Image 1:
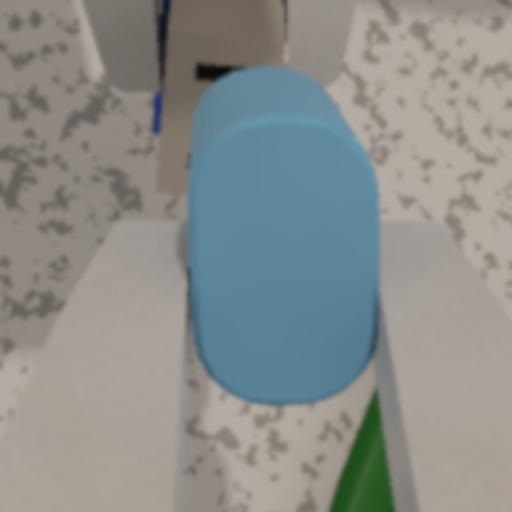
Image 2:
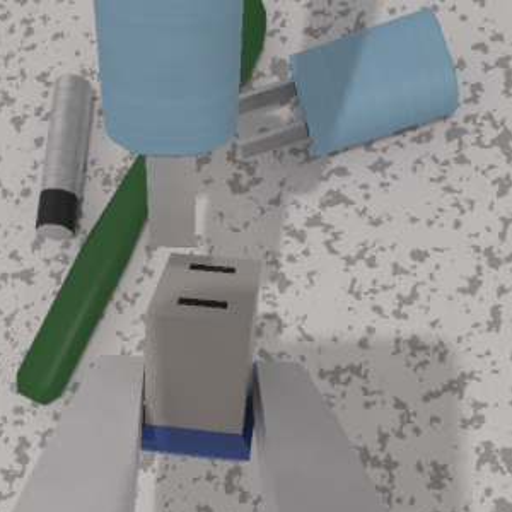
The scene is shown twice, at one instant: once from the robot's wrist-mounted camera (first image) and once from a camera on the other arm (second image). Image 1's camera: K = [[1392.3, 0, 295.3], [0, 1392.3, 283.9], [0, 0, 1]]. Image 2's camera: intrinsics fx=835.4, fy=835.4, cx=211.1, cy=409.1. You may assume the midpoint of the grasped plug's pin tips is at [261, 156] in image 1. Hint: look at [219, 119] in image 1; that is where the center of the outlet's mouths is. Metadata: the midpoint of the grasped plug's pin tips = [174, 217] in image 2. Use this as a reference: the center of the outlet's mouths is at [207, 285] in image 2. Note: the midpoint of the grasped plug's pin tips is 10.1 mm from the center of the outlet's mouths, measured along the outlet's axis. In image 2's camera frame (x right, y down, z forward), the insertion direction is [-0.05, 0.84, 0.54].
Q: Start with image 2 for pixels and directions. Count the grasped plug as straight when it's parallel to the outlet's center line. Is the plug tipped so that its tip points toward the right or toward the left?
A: Its tip points toward the right.
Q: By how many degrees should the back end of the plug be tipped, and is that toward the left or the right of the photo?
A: 1.7°, toward the right.
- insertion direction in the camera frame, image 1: [-0.03, -0.52, 0.85]
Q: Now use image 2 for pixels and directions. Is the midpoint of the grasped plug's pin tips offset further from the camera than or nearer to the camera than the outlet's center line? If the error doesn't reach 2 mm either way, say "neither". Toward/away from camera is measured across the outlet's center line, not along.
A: neither
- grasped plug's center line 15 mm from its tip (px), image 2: [172, 122]
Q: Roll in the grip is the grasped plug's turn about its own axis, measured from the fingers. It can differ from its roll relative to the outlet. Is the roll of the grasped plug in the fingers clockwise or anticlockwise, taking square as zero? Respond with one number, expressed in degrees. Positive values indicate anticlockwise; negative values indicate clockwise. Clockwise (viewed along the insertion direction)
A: 1.8
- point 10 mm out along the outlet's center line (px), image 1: [217, 154]
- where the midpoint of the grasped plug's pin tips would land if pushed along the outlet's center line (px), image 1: [260, 121]
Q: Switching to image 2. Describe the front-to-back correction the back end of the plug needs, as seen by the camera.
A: Leaning away from the camera
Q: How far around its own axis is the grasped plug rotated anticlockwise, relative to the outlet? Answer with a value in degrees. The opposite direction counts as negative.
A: 7.2
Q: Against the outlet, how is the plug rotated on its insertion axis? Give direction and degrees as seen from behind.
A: Anticlockwise 7.2°
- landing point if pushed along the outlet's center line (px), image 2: [172, 282]
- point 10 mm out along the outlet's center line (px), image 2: [211, 221]
